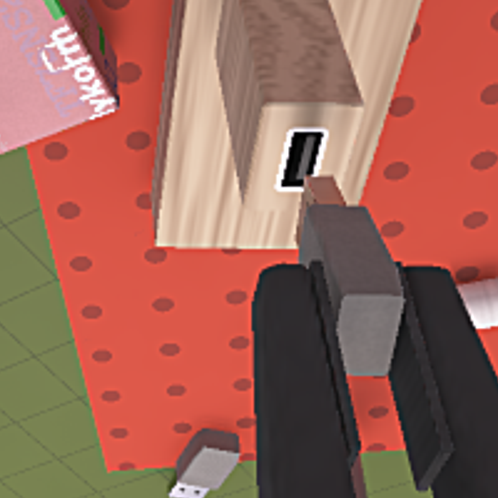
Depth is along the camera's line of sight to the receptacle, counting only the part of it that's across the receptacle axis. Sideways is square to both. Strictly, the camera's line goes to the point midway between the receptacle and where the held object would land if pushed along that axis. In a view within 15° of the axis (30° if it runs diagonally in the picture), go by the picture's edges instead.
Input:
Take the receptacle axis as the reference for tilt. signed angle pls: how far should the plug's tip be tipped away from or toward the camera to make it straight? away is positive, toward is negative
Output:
-13.8°
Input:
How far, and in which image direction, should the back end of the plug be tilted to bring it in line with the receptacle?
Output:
3.9° to the left
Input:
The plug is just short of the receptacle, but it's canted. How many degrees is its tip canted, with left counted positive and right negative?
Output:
+3.9°
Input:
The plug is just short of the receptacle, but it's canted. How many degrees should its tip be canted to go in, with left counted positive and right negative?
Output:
-3.9°
